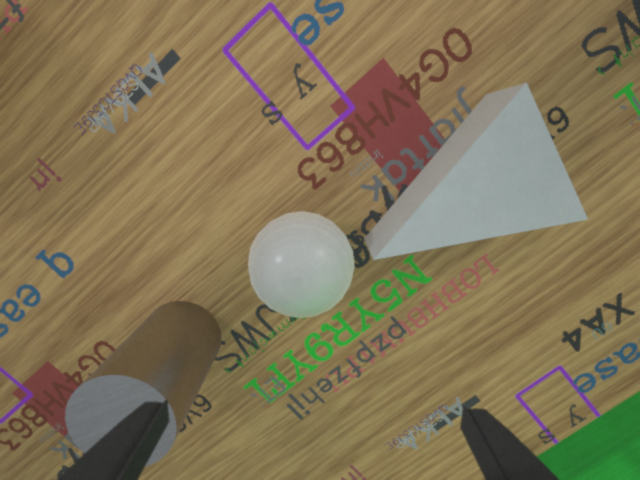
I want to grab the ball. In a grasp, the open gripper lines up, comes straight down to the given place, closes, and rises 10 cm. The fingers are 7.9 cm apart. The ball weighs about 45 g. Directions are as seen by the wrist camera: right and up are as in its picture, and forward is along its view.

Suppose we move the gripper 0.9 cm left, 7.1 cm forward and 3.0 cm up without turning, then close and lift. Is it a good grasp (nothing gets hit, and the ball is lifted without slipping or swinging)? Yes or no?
No
